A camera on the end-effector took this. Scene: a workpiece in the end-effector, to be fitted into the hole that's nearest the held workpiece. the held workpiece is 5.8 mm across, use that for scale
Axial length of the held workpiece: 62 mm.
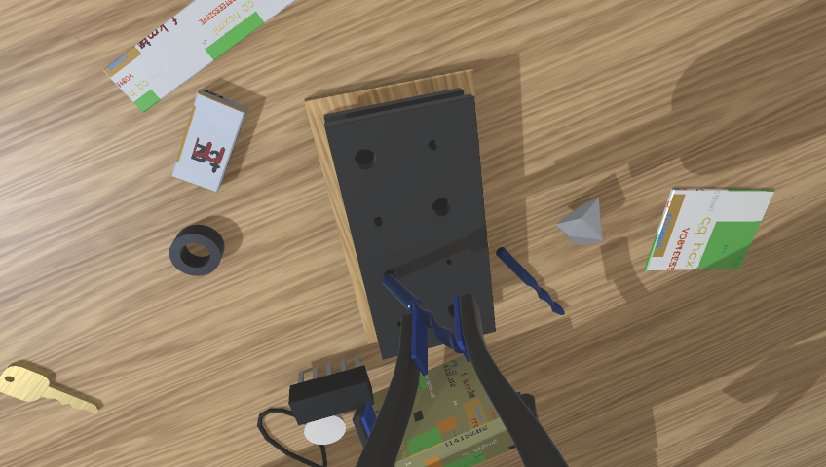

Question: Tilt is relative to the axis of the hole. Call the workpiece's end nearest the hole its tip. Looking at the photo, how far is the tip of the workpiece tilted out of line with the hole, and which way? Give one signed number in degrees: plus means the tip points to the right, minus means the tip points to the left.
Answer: -17°
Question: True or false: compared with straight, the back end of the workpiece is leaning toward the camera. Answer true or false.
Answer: true
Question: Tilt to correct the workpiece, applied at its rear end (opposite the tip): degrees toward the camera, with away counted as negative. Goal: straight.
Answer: -4°
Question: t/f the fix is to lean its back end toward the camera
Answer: false
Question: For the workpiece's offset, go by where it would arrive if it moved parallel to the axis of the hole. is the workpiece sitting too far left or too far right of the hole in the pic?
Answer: too far left
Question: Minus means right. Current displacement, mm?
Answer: 1.5 mm
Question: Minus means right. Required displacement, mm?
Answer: -1.5 mm
